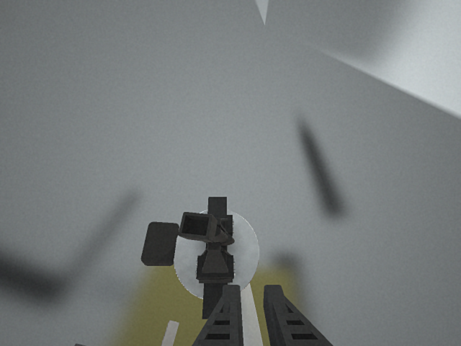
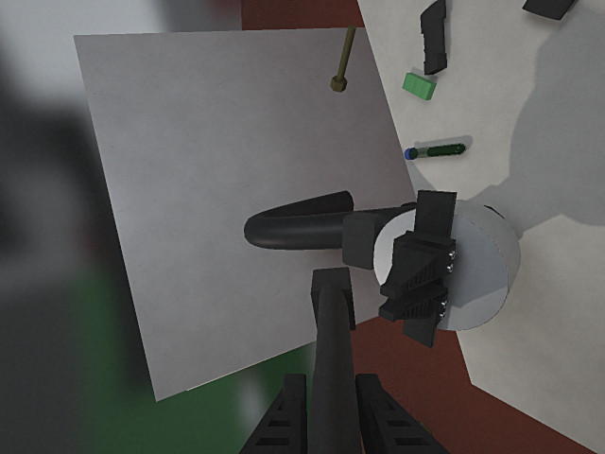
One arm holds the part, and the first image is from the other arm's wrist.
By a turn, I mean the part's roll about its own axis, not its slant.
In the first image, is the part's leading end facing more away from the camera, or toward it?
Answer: toward

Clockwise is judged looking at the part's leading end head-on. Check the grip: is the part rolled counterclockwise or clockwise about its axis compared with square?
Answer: clockwise

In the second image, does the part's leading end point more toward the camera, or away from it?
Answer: away

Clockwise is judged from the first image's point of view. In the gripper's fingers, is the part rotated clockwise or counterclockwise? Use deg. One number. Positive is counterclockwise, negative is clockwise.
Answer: -9
